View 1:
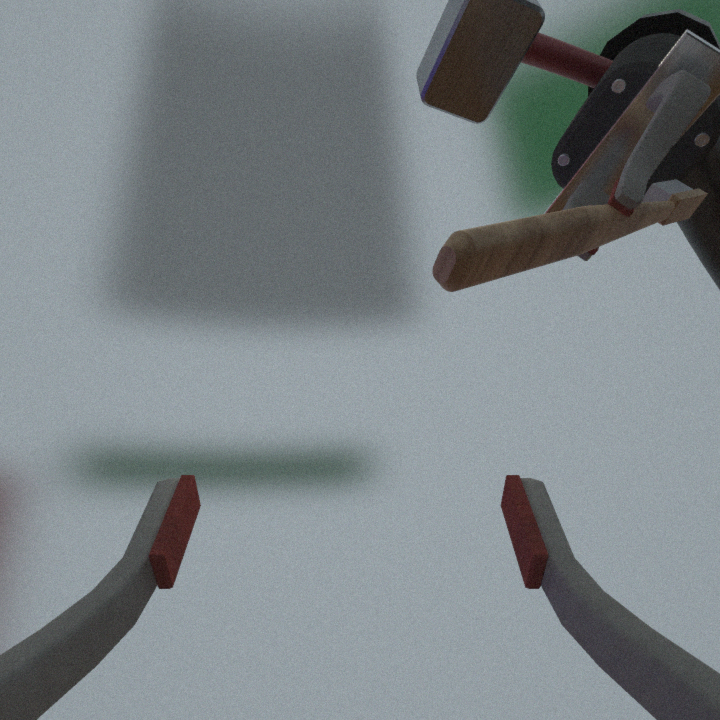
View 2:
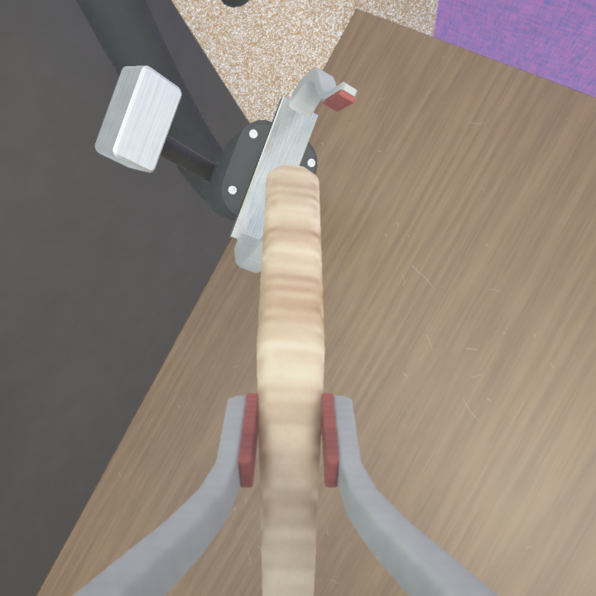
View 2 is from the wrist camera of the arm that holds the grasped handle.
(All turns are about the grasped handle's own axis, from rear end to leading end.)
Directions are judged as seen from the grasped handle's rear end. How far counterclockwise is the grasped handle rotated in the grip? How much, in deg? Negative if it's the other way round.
-10
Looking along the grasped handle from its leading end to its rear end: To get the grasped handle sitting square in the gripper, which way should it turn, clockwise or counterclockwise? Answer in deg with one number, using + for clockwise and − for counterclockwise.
10
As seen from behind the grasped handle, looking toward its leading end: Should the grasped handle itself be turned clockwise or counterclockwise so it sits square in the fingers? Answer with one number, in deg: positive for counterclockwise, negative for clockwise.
10
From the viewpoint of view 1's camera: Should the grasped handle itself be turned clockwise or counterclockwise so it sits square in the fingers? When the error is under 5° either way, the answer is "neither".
clockwise
